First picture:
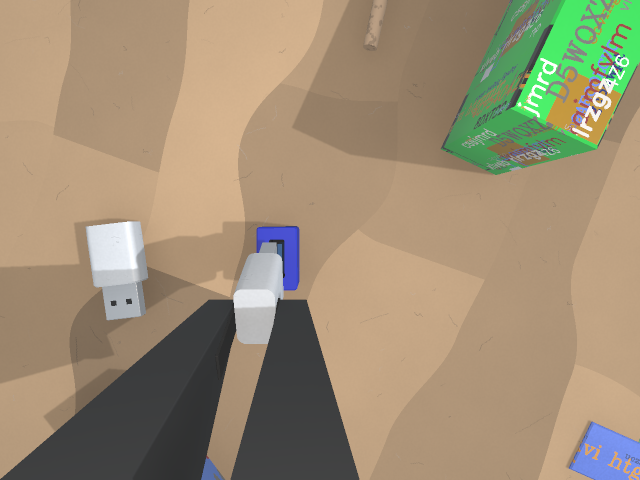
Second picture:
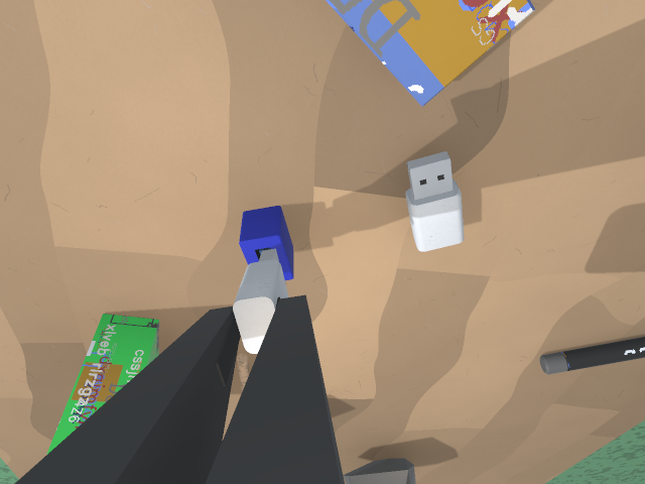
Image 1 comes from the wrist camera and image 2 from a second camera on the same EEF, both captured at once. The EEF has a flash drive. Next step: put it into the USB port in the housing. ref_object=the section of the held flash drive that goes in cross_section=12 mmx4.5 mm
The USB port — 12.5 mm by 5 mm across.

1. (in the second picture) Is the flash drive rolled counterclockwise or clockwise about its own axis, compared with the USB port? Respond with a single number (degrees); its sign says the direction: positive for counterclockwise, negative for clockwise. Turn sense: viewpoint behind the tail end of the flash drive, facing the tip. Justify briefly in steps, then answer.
Across its tip, its midline runs from [266, 267] to [280, 265]
Matched to the USB port, that would run from [266, 267] to [280, 265]
So it's rolled about 0°
Answer: 0
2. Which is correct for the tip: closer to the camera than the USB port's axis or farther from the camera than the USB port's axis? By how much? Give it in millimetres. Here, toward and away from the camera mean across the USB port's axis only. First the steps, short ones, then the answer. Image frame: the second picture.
Tip at [273, 266], USB port at [267, 262]
Gap along the axis ≈ 2.1 mm
Pushed straight in, it lands at [273, 261]
Its miss has a component of 0.9 px closer to the camera
Scale that way ≈ 2.18 px/mm
Offset = 0.9 / 2.18 = 0.4 mm
Answer: 0.4 mm closer
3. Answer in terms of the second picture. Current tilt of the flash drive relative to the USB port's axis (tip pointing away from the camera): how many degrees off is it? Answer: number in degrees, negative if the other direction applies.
20
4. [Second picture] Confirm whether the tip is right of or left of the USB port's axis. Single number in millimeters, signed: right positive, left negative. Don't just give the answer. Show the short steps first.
Tip at [273, 266], USB port at [267, 262]
Gap along the axis ≈ 2.1 mm
Pushed straight in, it lands at [273, 261]
Its miss has a component of 5.6 px right
Scale that way ≈ 3.15 px/mm
Offset = 5.6 / 3.15 = 1.8 mm
Answer: 1.8
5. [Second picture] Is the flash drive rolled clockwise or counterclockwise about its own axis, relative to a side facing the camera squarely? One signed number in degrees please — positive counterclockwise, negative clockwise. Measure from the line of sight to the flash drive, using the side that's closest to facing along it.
25
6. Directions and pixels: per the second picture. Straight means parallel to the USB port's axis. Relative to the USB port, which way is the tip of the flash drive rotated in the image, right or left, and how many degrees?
Right, 5 degrees
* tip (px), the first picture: [270, 259]
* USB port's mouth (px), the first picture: [276, 258]
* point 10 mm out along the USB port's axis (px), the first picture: [273, 262]
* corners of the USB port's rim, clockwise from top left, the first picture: [268, 239], [284, 239], [284, 278], [269, 278]
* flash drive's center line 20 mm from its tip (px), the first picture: [262, 291]
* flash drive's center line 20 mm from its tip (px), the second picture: [265, 299]
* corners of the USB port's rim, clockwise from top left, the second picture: [254, 249], [270, 247], [279, 273], [265, 276]
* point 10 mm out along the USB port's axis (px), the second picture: [266, 286]
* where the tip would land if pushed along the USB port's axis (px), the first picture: [271, 258]
